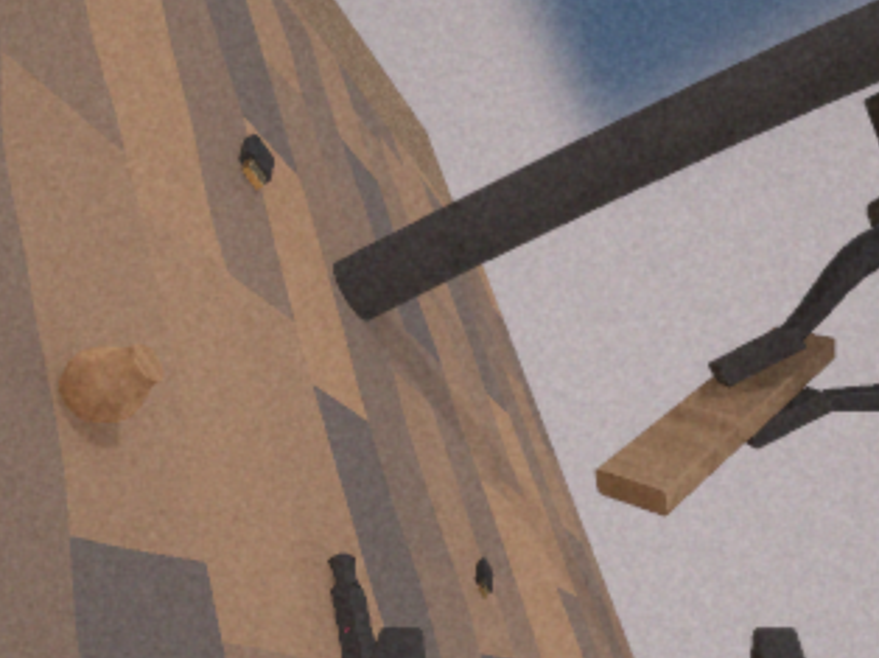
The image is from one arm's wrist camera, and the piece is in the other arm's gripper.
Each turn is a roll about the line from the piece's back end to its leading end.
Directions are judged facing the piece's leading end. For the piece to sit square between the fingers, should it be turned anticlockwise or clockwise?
anticlockwise
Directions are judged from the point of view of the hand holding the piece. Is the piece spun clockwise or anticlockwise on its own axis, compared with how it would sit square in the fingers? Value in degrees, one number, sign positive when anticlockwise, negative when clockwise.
+25.9
